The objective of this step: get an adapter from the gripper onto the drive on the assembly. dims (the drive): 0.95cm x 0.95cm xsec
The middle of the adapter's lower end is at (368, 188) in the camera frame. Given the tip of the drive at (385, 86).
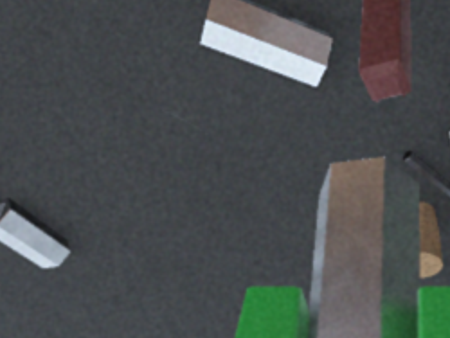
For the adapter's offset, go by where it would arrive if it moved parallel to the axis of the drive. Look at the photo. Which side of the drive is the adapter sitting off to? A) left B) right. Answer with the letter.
A
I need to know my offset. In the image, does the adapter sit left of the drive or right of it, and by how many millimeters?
Left of it, 3 mm
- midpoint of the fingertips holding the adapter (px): (362, 308)
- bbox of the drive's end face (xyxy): [362, 69, 407, 103]
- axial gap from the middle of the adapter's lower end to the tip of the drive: 0.029 m
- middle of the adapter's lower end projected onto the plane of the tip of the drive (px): (372, 82)
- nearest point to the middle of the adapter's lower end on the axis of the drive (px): (383, 192)
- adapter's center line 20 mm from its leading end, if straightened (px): (365, 278)
